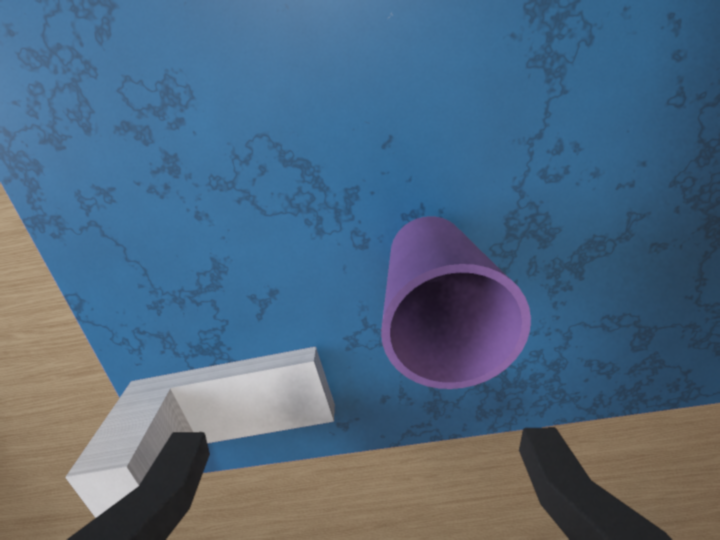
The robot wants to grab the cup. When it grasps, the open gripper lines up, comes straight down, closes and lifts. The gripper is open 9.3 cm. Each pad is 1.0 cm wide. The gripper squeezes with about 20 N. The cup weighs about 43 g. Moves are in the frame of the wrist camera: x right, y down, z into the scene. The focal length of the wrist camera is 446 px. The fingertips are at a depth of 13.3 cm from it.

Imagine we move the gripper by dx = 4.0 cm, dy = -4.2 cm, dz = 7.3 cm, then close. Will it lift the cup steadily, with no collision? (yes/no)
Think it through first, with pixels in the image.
Open fingertips: (347, 291) and (550, 288)
Their height above the table: 5.3 cm
Way in: clear.
The fingers overlap it by 2.7 cm from their tips.
Width at the pads: 5.7 cm
Once gripped, the pads press on it about 5° from head-on.
Weight: about 43 g
Center of mass: (439, 283), 0.5 cm horizontally from the middle of where it's gripped
The pads can hold that.
Answer: yes

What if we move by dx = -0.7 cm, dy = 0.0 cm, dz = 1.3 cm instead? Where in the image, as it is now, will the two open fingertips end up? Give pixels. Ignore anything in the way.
(198, 428) and (483, 424)

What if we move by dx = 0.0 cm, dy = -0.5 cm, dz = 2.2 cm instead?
(229, 403) and (497, 400)

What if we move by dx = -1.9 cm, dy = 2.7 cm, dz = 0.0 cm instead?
(143, 533) and (455, 530)

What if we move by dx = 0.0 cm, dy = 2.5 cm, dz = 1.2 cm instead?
(220, 506) and (506, 502)

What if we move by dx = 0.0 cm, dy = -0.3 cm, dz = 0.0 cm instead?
(207, 433) and (520, 429)

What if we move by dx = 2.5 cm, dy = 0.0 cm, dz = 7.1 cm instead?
(314, 383) and (518, 380)

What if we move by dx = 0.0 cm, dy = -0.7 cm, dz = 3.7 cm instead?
(241, 387) and (485, 384)

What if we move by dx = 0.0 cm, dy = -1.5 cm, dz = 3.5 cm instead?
(239, 366) and (487, 363)
